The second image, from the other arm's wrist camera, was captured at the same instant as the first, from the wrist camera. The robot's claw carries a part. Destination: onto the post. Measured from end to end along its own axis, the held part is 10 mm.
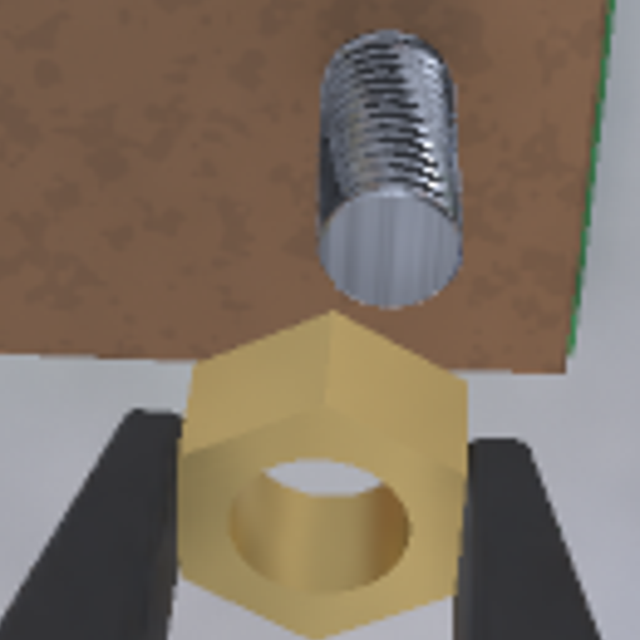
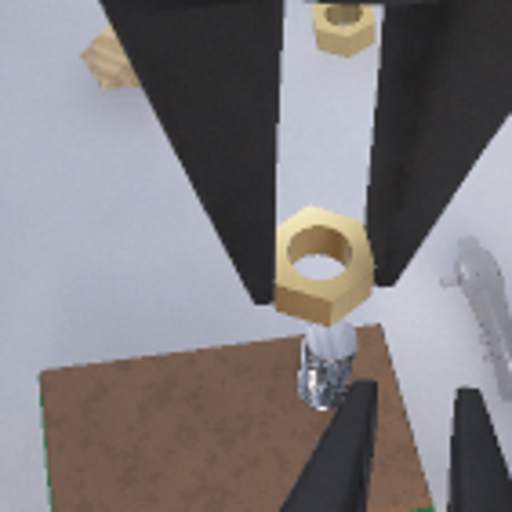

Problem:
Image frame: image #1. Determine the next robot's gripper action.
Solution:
Tilt the part's rear end 2.8 degrees to the right, pivoting on its leading end. Shift the part 4.6 mm to the right and 0.8 mm away from the viewer. Then guide it straight on.
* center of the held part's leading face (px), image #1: (328, 431)
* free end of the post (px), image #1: (390, 251)
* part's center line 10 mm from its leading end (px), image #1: (319, 526)
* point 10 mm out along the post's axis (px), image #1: (391, 328)
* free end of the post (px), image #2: (331, 338)
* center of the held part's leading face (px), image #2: (318, 280)
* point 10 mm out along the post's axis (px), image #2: (335, 314)
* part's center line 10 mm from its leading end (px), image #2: (319, 252)
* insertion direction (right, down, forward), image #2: [-0.16, 0.57, 0.80]
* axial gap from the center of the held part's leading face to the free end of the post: 23.1 mm
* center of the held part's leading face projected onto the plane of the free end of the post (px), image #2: (310, 338)
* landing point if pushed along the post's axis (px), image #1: (331, 243)
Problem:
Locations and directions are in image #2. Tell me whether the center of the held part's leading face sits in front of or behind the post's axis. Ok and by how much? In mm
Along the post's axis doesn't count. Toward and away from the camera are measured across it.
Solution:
in front, 1.0 mm
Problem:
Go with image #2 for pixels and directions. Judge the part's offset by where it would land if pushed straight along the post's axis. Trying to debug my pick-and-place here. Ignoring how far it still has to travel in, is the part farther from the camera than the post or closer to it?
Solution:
Closer
